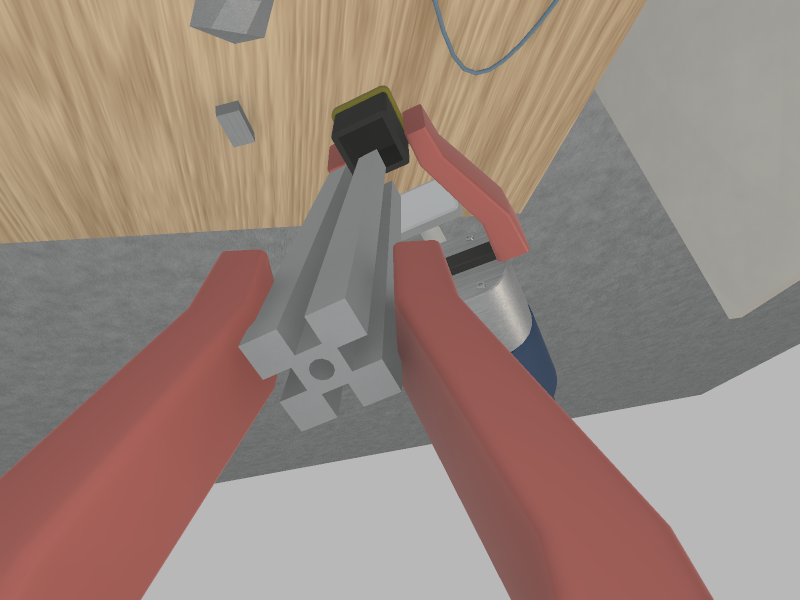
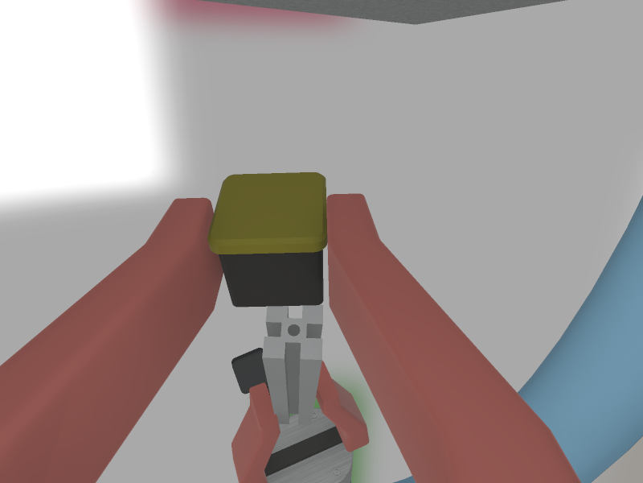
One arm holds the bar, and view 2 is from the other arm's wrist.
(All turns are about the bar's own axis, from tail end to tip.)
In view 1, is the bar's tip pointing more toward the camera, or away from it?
away

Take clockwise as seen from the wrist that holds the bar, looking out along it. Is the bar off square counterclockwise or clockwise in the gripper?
counterclockwise

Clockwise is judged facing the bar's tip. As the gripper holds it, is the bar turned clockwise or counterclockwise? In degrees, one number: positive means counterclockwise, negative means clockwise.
-23

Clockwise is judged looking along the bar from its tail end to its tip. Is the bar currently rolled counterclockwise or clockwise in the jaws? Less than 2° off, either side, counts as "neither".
counterclockwise

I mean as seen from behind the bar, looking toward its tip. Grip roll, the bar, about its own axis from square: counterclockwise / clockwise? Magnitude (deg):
23° counterclockwise

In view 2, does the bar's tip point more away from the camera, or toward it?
toward
